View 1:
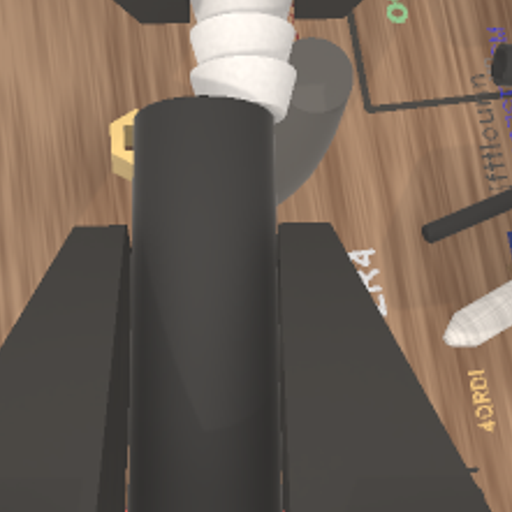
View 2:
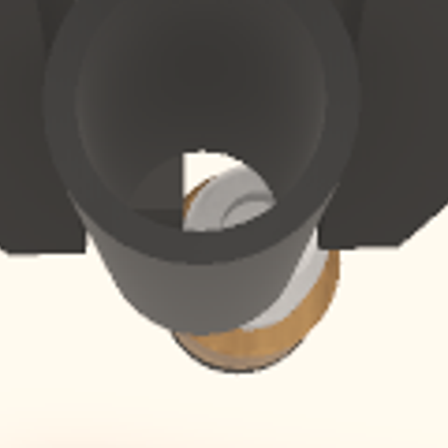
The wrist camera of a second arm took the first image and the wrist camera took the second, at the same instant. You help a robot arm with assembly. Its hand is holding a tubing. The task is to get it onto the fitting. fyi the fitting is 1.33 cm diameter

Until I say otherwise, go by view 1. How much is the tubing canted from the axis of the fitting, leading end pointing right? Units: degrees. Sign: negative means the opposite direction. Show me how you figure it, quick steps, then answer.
Leading end at (204, 119)
30 mm back along its center line: (204, 364)
If it were straight, that would be at (207, 365)
The difference has a component of 2.2 px left
At about 8.59 px/mm, that's 2.2 / 8.59 = 0.3 mm
Its back end leans asin(0.3 / 30) = 1° that way, so its leading end points right
Answer: 1
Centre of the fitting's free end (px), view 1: (243, 115)
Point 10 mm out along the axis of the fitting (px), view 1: (245, 194)
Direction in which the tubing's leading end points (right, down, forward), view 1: [0.00, -0.98, 0.21]
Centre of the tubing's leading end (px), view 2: (201, 233)
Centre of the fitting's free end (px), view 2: (258, 231)
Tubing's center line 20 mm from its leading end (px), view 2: (201, 192)
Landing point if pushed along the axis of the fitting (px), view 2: (201, 234)
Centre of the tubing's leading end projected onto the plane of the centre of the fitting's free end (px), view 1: (204, 117)
